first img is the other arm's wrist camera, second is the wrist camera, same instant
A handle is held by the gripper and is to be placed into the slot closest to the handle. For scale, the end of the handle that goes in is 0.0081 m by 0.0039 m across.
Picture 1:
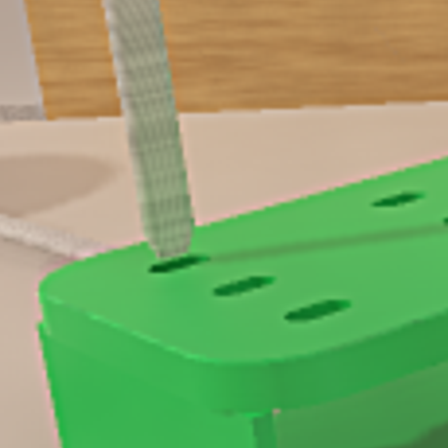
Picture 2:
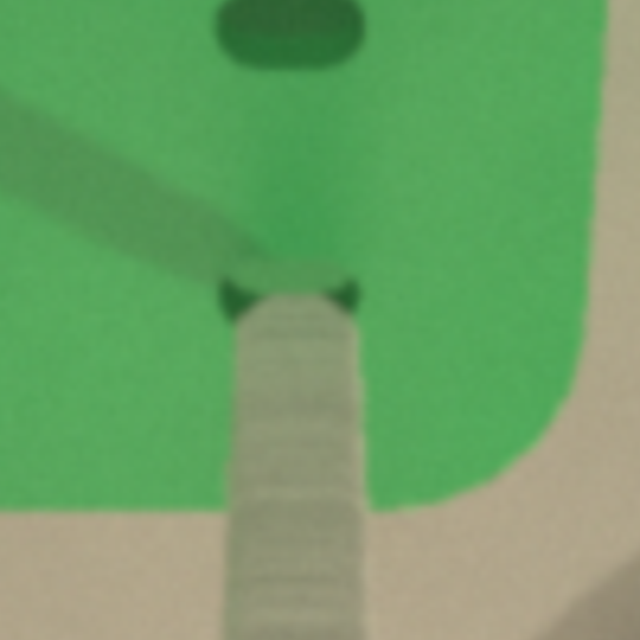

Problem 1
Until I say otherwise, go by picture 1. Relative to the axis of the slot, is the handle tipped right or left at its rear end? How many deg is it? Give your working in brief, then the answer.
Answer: Leading end at (173, 254)
30 mm back along its center line: (139, 49)
If it were straight, that would be at (139, 49)
The difference has a component of 0.2 px left
At about 7.17 px/mm, that's 0.2 / 7.17 = 0.0 mm
Its rear end leans asin(0.0 / 30) = 0° that way
Final answer: 0°
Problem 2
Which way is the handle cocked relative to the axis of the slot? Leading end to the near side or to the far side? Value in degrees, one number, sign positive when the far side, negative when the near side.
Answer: 0
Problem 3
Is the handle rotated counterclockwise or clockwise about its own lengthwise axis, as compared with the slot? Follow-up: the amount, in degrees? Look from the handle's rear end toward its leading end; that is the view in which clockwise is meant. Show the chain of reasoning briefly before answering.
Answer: Across its leading end, its midline runs from (158, 259) to (187, 250)
Matched to the slot, that would run from (158, 259) to (187, 250)
So it's rolled about 0°
Final answer: 0°
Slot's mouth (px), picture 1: (178, 263)
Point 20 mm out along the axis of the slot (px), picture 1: (156, 129)
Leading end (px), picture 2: (295, 310)
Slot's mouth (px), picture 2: (289, 296)
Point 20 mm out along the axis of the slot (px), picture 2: (289, 433)
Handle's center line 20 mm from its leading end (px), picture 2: (296, 451)
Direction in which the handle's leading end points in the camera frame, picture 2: [0.01, -0.51, 0.86]
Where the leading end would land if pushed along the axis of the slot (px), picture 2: (295, 301)
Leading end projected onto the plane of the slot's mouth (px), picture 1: (174, 264)
